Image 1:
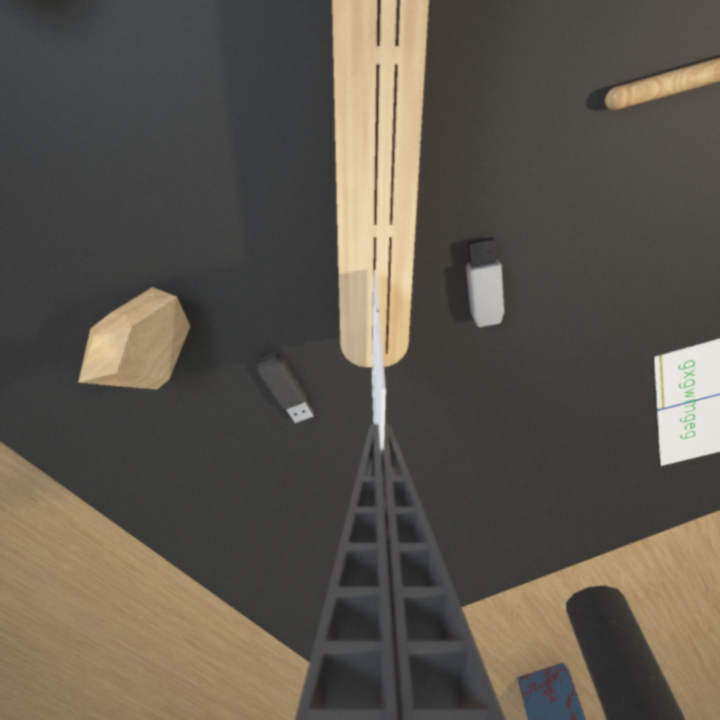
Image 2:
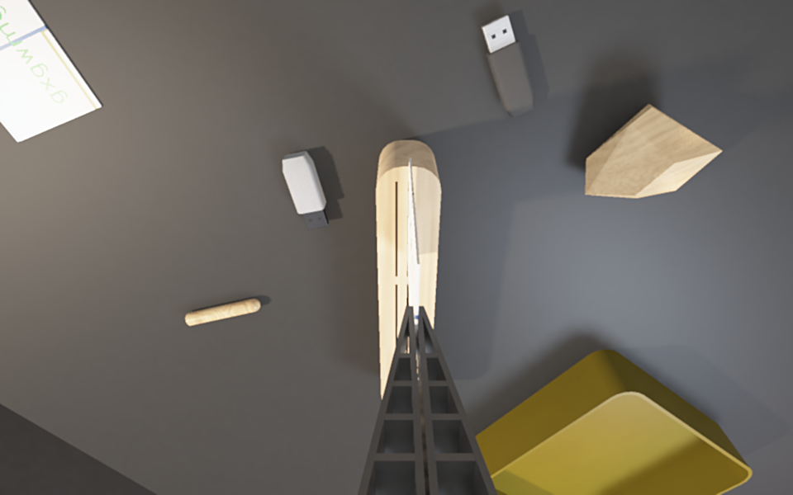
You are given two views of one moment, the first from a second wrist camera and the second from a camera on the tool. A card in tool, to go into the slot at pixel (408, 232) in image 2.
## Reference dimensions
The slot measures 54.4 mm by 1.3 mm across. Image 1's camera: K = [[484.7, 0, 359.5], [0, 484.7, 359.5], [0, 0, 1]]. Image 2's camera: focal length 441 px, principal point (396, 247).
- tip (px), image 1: (373, 328)
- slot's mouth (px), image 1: (374, 299)
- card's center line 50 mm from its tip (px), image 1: (377, 394)
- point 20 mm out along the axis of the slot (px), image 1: (375, 320)
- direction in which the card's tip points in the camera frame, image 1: [0.00, -0.52, 0.85]
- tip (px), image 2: (409, 212)
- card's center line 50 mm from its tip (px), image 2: (412, 271)
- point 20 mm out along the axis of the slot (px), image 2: (409, 253)
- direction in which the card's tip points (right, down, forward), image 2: [0.00, -0.52, 0.85]
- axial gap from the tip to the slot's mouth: 3 mm
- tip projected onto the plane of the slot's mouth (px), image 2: (409, 209)
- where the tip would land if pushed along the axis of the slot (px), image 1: (373, 325)
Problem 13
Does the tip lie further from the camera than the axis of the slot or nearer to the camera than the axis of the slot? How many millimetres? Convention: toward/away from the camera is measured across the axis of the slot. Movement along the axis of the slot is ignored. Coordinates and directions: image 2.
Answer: nearer, 13 mm
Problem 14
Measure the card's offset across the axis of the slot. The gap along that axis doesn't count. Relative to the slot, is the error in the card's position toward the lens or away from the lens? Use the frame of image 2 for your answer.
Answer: Toward the lens
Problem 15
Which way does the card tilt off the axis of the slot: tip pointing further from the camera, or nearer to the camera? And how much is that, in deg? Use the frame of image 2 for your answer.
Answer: 0°
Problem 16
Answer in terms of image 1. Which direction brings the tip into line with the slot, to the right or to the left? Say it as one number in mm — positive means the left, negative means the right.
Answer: -1
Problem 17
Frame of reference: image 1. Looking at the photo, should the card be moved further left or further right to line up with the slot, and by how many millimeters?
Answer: Further right, 1 mm
